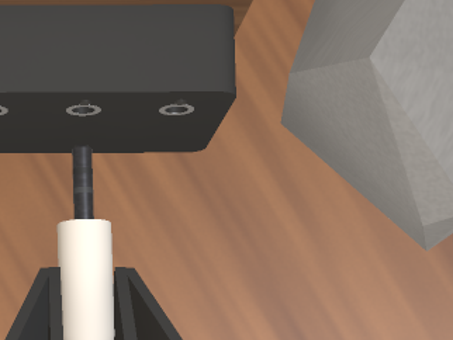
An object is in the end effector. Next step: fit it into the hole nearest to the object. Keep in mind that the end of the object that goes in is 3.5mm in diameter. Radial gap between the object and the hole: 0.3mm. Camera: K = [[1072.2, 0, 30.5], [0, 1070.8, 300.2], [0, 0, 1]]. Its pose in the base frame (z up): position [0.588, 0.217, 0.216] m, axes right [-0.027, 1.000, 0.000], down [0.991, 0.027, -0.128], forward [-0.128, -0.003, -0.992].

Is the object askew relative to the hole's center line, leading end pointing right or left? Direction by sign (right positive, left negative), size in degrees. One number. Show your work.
Leading end at (81,146)
30 mm back along its center line: (86,315)
If it were straight, that would be at (83,315)
The difference has a component of 3.3 px right
At about 5.8 px/mm, that's 3.3 / 5.8 = 0.6 mm
Its tail end leans asin(0.6 / 30) = 1° that way, so its leading end points left
So: -1

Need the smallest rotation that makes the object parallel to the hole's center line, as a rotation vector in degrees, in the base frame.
[0, 0, -1]

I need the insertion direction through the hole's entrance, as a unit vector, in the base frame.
[-1.00, -0.03, 0.00]

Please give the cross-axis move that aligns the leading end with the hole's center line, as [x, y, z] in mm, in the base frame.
[0.0, 0.4, -0.6]

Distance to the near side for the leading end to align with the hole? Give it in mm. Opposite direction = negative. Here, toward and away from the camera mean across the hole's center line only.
-0.6

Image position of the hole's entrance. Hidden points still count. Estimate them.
(83,110)

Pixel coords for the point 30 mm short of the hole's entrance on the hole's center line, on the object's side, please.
(85,277)

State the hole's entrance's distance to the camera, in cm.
19.3 cm

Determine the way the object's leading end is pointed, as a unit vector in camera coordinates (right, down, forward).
[-0.02, -0.99, 0.13]

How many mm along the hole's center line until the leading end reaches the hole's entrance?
6.7 mm

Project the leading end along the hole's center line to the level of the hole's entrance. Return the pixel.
(81,109)

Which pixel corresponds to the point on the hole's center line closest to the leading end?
(83,147)
